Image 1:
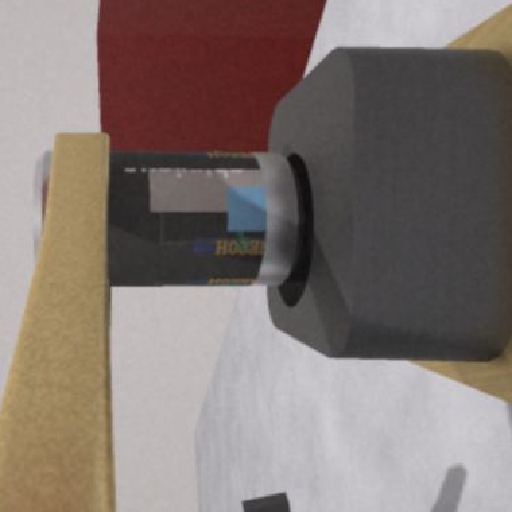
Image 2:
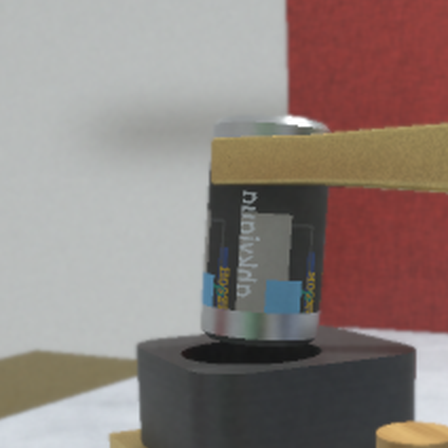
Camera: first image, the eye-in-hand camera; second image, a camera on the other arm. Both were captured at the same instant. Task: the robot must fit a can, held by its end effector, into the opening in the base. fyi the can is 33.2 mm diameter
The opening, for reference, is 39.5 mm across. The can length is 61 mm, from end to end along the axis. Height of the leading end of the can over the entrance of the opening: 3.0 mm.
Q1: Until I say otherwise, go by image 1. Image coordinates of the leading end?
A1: (281, 219)

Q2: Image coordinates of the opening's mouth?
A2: (289, 229)

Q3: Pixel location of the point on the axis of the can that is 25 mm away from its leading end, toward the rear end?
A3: (182, 219)

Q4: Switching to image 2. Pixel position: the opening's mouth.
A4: (251, 351)

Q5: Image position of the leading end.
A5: (258, 338)

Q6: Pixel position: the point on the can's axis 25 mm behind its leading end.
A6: (264, 249)

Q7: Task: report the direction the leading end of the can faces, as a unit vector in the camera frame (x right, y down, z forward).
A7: [-0.07, 0.99, 0.14]

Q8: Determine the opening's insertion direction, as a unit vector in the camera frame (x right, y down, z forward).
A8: [0.02, 0.99, 0.16]

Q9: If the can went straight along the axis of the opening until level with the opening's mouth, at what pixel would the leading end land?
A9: (258, 348)

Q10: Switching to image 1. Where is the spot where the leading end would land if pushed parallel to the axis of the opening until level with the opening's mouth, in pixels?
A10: (293, 219)

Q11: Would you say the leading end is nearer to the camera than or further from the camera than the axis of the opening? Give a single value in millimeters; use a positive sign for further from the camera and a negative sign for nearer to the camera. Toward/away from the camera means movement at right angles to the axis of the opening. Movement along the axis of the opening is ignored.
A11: -3.4

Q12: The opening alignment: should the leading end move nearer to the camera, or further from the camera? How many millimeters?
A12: Further, 3.4 mm

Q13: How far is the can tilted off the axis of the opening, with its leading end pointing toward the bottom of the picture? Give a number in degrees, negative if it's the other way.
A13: -1

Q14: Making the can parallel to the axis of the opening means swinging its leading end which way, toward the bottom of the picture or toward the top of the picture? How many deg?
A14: Down, 1°

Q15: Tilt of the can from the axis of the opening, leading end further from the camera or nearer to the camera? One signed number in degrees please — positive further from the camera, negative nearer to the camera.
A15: 5
